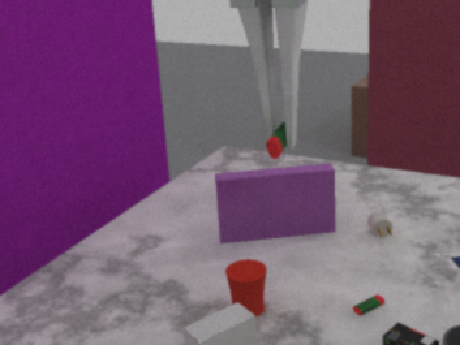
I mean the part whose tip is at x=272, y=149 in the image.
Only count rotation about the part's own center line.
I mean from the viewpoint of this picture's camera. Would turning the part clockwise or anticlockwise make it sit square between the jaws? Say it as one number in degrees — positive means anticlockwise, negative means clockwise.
-18
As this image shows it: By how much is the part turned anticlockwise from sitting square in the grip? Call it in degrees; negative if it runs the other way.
18
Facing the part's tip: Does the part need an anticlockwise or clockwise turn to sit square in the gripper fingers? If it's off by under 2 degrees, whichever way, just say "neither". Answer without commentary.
clockwise
